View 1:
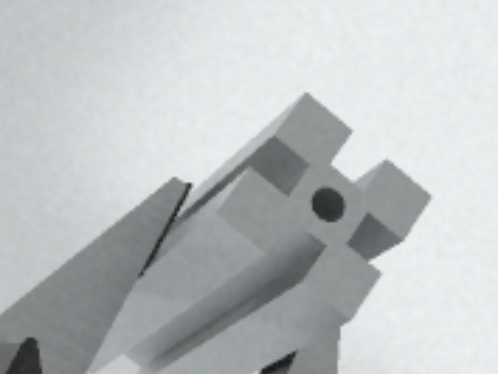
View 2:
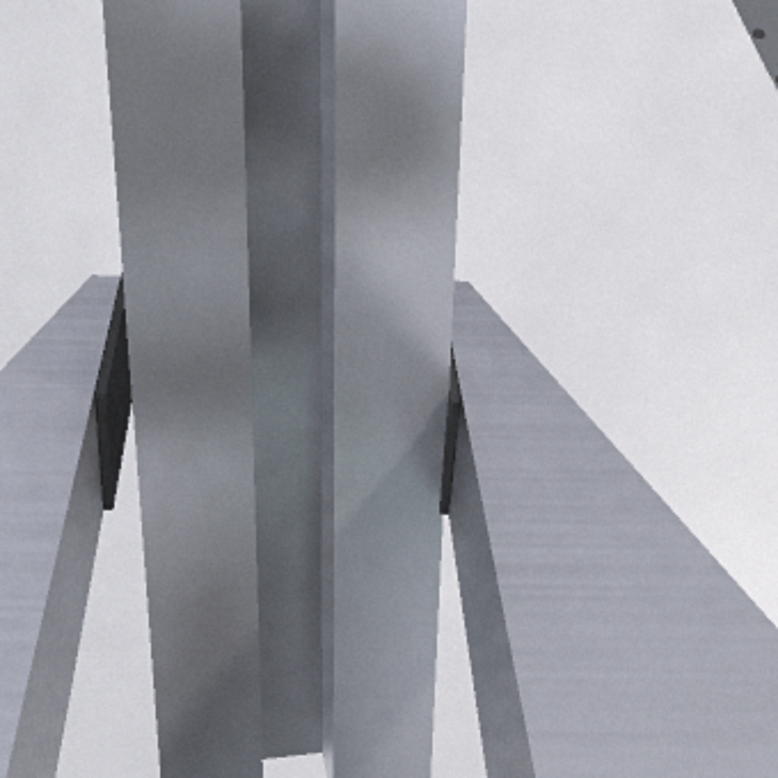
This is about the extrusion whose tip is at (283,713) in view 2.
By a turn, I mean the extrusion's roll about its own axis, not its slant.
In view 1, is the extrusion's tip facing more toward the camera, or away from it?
toward
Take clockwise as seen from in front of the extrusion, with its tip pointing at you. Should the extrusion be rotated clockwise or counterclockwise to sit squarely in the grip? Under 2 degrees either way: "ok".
counterclockwise
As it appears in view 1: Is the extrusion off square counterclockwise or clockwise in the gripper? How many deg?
clockwise, 7 degrees
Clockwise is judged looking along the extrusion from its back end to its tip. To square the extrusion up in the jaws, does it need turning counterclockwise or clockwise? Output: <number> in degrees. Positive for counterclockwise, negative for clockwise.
-7
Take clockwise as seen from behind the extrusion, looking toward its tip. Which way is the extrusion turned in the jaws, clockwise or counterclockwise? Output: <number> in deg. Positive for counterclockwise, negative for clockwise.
+7
